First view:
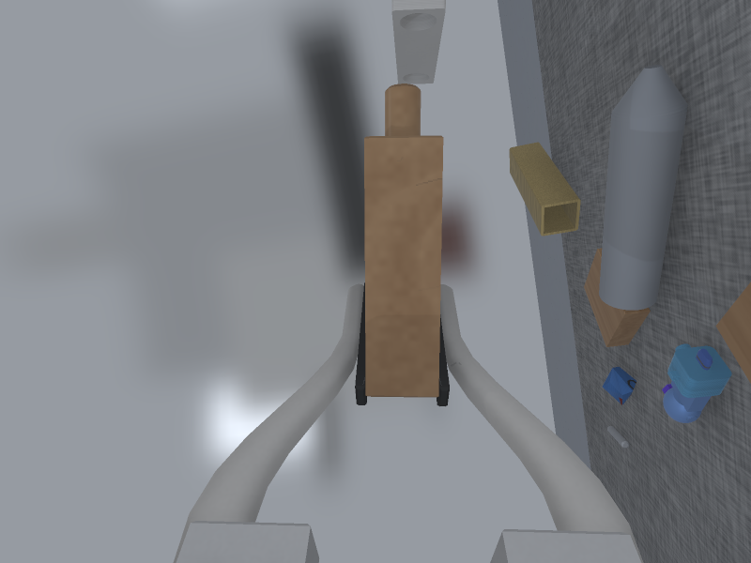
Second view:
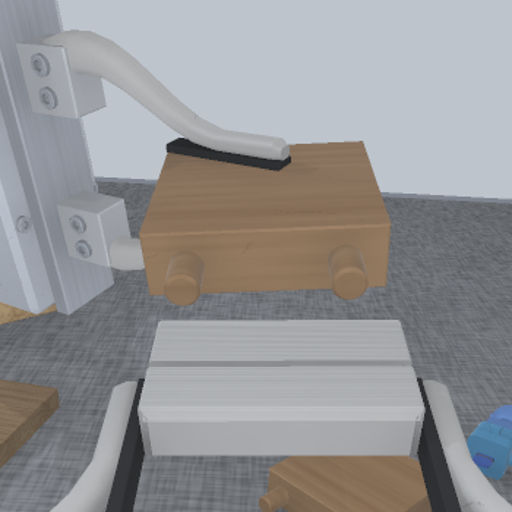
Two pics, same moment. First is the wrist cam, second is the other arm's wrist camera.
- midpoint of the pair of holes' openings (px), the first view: (416, 54)
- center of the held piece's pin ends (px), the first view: (401, 110)
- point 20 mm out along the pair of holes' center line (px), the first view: (416, 143)
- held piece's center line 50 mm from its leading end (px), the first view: (400, 322)
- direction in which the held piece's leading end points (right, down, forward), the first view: [0.00, -0.99, -0.14]
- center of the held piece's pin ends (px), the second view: (265, 288)
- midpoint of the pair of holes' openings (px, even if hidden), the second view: (278, 343)
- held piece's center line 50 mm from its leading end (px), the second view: (266, 185)
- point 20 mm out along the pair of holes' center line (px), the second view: (277, 285)
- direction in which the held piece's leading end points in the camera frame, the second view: [-0.01, 0.61, -0.79]
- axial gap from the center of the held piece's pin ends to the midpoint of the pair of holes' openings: 13 mm
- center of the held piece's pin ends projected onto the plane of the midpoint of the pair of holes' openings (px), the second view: (265, 327)
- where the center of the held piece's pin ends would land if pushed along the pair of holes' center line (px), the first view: (401, 50)
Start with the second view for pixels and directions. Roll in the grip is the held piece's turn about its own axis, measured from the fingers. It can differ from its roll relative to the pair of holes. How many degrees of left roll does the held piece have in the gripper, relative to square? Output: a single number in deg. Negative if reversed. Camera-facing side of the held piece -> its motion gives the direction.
0
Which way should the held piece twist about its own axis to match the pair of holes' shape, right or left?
right
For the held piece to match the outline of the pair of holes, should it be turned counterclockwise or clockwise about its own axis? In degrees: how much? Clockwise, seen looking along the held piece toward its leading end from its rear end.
counterclockwise, 2°
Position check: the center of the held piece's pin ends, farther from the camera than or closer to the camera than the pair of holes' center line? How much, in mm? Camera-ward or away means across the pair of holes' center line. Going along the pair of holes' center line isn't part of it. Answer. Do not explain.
closer, 4 mm
